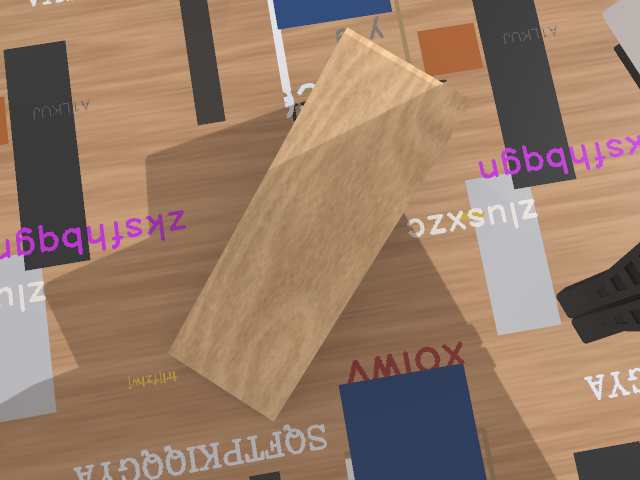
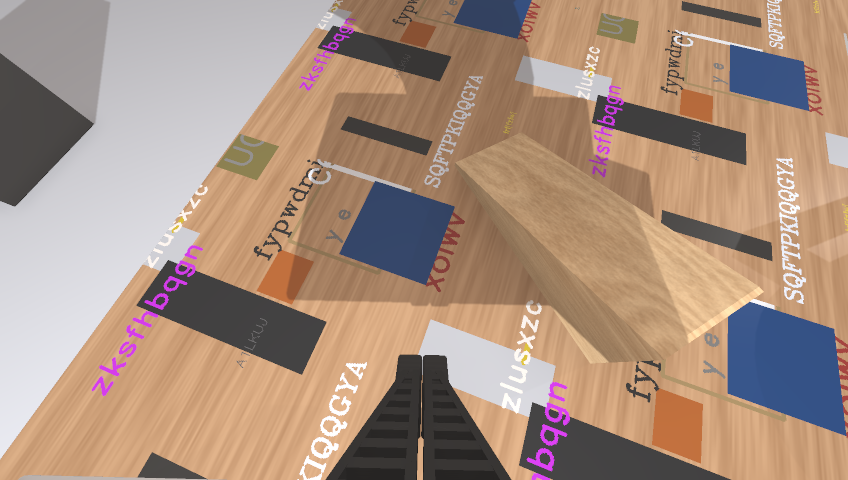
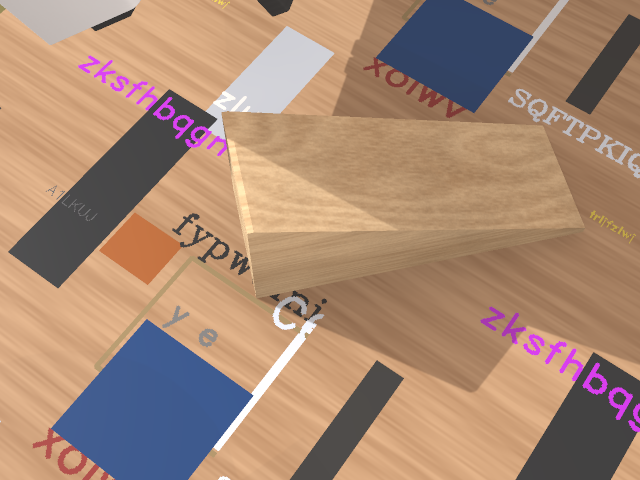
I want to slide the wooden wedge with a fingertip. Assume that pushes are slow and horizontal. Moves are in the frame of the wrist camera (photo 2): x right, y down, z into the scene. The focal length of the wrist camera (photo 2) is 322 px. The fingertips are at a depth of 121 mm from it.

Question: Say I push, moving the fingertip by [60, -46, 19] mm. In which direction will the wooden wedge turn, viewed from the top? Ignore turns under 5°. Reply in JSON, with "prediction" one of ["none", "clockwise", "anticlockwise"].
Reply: {"prediction": "clockwise"}

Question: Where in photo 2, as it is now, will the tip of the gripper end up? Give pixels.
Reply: [559, 242]

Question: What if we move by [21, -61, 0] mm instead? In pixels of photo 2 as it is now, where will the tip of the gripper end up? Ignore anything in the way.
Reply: [478, 204]

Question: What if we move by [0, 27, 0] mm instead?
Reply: [422, 437]

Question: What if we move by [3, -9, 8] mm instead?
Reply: [431, 334]

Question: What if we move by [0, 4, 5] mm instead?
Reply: [422, 368]

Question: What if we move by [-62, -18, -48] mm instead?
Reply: [152, 368]
